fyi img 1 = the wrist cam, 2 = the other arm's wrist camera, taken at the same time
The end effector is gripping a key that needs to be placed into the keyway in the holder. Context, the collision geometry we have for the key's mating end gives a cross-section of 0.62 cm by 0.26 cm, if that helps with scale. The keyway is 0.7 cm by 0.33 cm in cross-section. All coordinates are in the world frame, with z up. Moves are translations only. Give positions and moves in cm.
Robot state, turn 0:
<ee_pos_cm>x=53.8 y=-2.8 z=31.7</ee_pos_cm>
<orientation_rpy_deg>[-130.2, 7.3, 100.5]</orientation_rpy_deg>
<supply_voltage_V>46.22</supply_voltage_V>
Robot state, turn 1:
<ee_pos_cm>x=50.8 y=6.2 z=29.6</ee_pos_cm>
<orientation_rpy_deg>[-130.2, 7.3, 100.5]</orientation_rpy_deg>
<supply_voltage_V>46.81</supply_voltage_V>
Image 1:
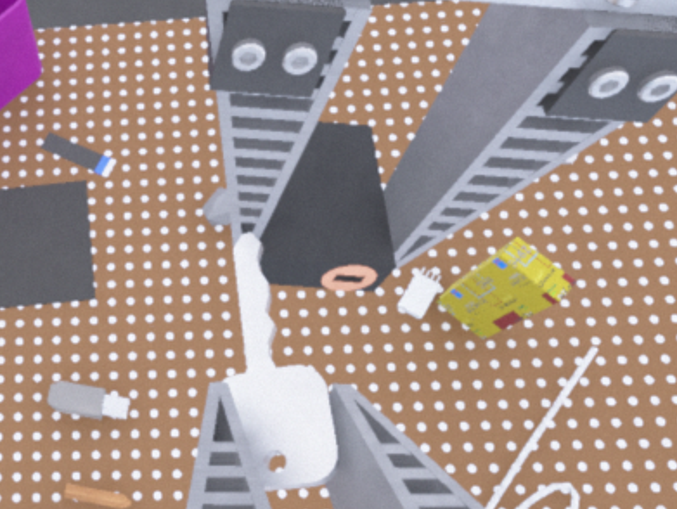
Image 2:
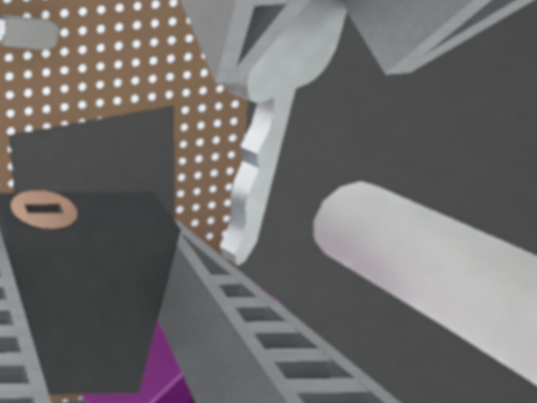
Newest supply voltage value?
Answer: 46.81 V
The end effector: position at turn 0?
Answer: x=53.8 y=-2.8 z=31.7
